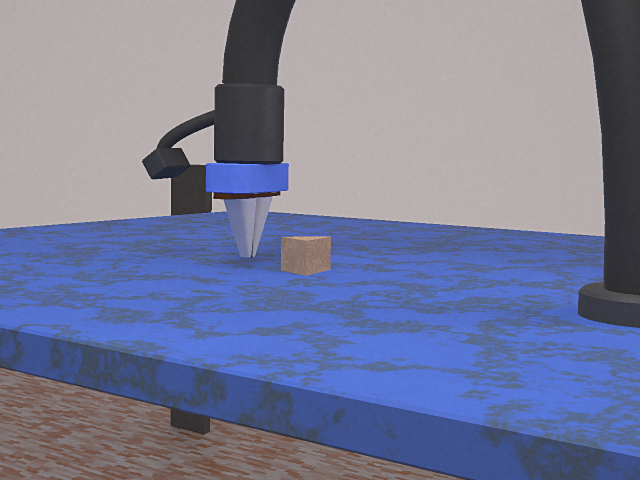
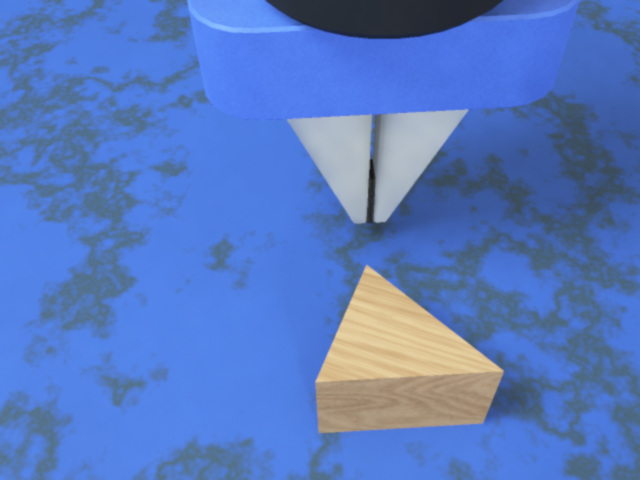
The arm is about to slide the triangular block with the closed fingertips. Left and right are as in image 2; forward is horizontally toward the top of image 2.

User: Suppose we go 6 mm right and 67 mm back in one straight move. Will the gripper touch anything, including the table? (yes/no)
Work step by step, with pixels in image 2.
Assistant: Path of the gripper's tip: (368, 213) to (398, 381)
Height above the table: 9 mm to 9 mm
After 34 mm, a finger hits the triangular block at (366, 265).
Answer: yes
